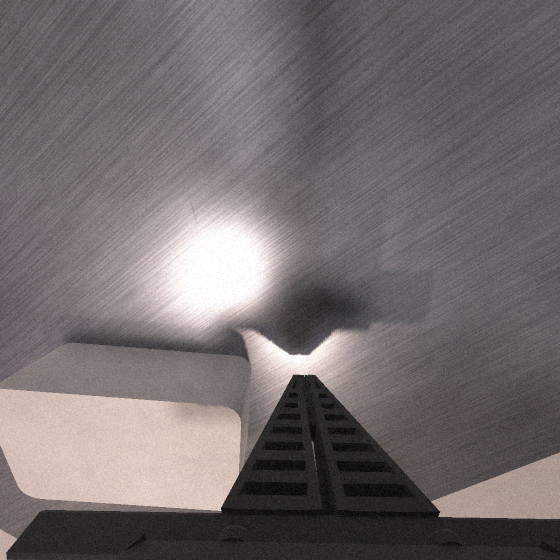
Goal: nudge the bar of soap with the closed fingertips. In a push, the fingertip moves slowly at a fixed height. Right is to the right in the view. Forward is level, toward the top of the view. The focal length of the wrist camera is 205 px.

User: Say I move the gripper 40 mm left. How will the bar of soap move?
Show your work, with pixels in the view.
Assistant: The push goes from (303, 381) to (206, 381).
In the view, it goes mostly left.
The center of mass is at (143, 423).
The push's line passes above the center of mass.
Pushing left, above the center of mass, turns it counterclockwise.
Answer: It slides, and turns counterclockwise by about 10° (seen from above).
